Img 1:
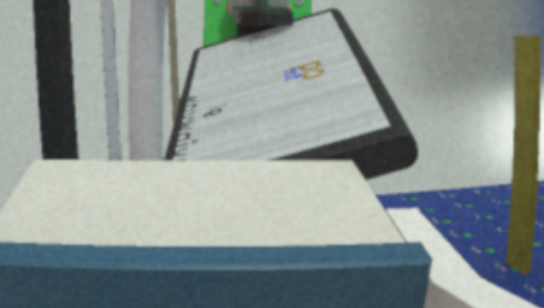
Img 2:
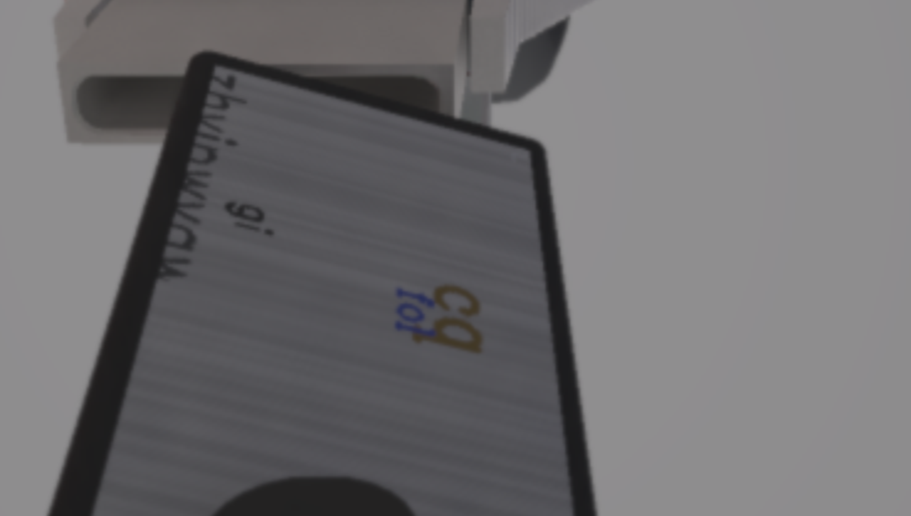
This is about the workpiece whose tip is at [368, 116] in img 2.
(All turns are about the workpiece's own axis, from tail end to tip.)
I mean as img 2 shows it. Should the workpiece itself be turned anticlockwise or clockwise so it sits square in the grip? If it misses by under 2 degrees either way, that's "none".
anticlockwise

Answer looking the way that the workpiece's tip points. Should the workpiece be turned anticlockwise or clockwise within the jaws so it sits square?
anticlockwise
